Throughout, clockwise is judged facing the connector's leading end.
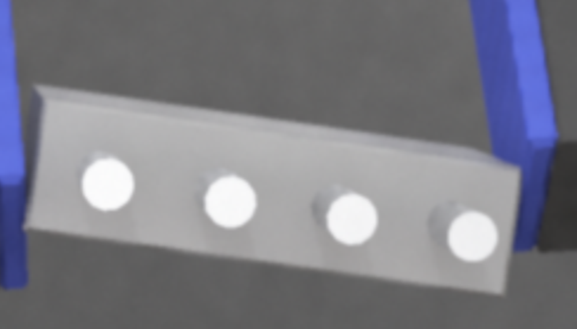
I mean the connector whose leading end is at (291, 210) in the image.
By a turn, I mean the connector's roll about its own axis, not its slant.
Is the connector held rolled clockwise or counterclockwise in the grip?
Clockwise
